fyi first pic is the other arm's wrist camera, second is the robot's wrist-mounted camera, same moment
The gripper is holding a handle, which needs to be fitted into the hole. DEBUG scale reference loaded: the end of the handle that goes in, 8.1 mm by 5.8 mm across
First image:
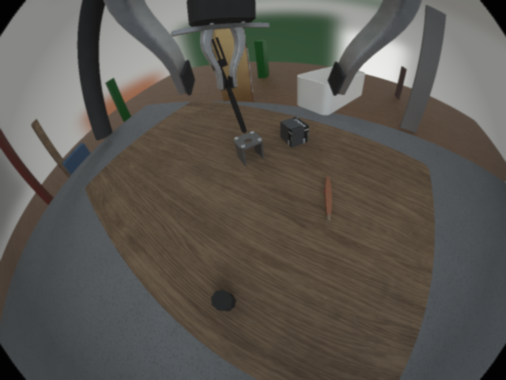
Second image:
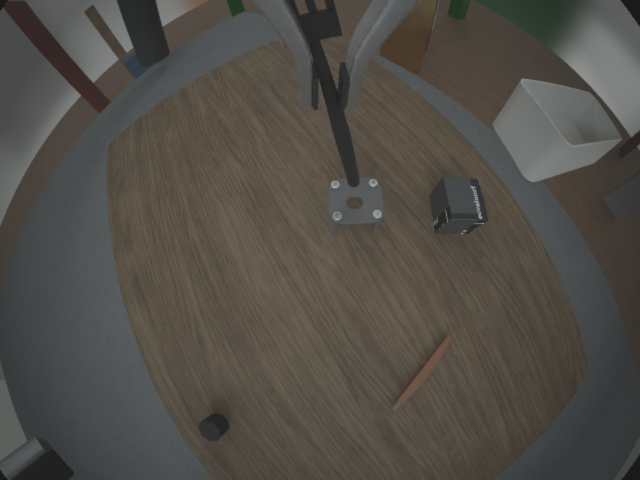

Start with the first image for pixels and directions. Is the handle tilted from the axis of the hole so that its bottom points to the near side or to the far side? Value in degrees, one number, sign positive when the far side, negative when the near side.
4
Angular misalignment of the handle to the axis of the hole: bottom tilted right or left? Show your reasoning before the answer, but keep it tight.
Bottom at (244, 132)
50 mm back along its center line: (234, 104)
If it were straight, that would be at (239, 102)
The difference has a component of 5.7 px left
At about 0.76 px/mm, that's 5.7 / 0.76 = 7.5 mm
Its tail end leans asin(7.5 / 50) = 9° that way, so its bottom points right
Answer: right
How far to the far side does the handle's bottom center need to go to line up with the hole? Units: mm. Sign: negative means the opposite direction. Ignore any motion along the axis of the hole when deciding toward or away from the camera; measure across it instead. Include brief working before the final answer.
The first image: bottom at (244, 132), hole at (248, 140)
The second image: bottom at (354, 184), hole at (354, 202)
Let g be the gap along the axis, d the offset away from the first image's camera, and s the offset to the right in the first image
s ≈ -2.8 mm
In the first image it looks 12.9 mm out along the axis: 0.82 g + 0.57 d = 12.9
In the second image it looks 11.8 mm out along the axis: 0.42 g + 0.89 d - 0.14 s = 11.8
Solving: g = 10.2 mm, d = 8.0 mm
Answer: -8.0
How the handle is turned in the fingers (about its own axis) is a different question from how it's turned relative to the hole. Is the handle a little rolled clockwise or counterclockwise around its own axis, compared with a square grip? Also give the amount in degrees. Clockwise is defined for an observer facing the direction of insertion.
0°
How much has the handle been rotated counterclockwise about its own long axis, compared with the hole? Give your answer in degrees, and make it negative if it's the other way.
0
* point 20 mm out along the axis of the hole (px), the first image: (246, 129)
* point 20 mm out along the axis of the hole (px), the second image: (356, 189)
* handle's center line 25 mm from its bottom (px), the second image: (349, 164)
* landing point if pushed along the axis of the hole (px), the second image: (353, 192)
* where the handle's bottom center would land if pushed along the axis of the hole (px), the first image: (245, 138)
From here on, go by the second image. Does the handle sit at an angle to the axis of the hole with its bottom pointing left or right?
right
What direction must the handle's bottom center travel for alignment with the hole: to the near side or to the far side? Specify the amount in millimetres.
near side, 8.2 mm
